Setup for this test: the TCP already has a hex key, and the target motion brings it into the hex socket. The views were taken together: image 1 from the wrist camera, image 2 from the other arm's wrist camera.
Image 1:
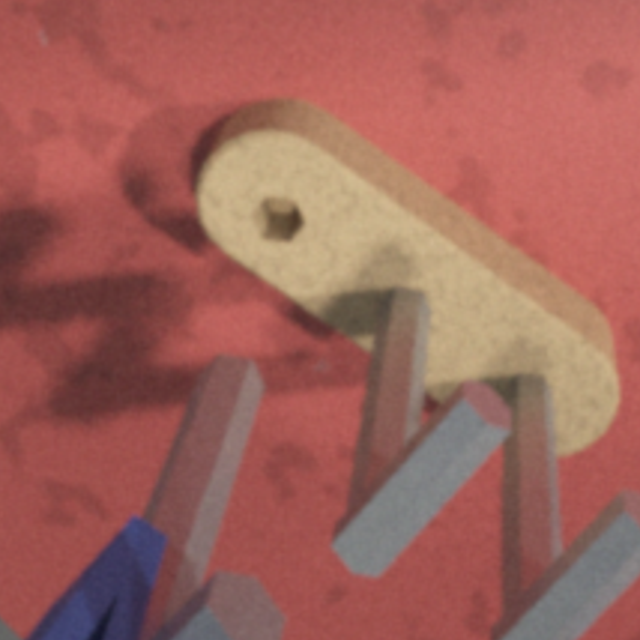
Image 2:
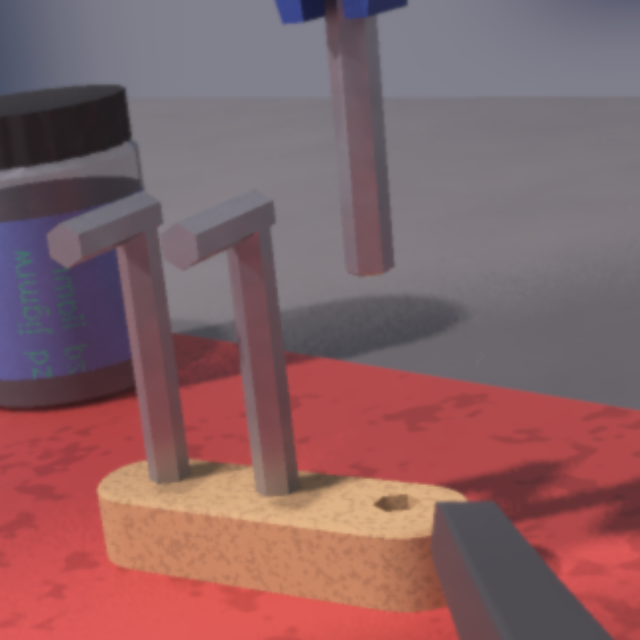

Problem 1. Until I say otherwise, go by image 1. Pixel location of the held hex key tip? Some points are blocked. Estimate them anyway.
x=232, y=379
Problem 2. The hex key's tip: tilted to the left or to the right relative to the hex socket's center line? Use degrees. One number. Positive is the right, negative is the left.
1
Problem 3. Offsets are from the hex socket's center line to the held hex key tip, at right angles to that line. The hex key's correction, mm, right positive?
-0.8 mm
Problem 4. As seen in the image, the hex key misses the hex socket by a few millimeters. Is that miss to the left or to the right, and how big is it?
To the right, 0.8 mm
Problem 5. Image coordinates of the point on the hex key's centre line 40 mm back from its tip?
x=142, y=627
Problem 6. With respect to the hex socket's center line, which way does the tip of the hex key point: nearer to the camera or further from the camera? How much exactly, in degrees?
Further, 1 deg
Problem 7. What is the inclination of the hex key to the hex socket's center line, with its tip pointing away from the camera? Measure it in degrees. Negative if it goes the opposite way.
1
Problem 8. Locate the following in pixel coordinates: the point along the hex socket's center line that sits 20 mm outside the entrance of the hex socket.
x=254, y=291
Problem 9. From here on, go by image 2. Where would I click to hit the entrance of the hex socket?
x=396, y=502
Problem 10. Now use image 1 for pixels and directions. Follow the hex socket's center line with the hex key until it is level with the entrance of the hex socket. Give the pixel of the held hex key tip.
x=282, y=224
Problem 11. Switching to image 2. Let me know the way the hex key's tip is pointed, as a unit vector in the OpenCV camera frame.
[0.12, 0.94, 0.31]
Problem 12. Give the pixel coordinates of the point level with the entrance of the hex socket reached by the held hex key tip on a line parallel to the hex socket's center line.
x=391, y=501
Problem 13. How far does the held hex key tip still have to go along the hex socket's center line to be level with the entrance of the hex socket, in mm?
38.6 mm
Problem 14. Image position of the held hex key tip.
x=370, y=271
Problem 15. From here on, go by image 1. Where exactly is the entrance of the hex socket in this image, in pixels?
x=278, y=219
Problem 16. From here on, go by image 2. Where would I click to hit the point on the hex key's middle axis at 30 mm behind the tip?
x=355, y=76
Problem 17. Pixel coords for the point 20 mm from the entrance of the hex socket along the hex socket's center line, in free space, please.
x=385, y=385
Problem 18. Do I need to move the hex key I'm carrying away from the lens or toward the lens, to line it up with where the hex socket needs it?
I need to move it toward the lens.
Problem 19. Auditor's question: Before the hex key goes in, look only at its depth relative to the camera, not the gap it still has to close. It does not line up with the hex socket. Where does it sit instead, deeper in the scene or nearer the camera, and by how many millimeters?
Deeper in the scene, 0.7 mm
